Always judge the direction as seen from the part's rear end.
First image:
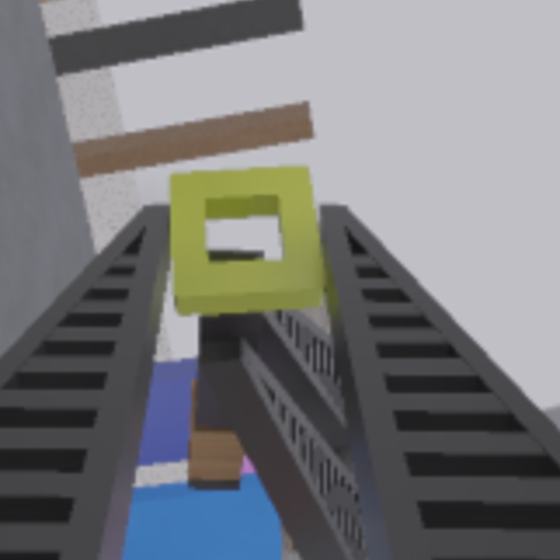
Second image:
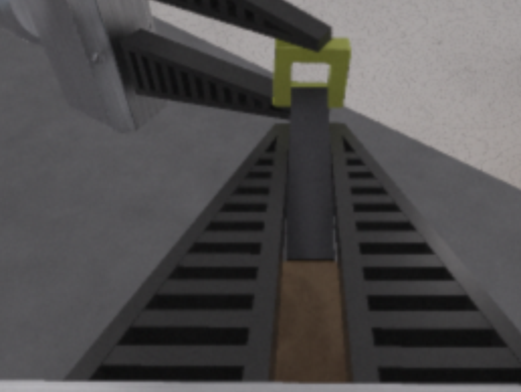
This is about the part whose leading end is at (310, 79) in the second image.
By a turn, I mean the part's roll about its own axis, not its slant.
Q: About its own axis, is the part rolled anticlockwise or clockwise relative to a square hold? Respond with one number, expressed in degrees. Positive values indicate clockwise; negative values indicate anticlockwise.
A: -4.2
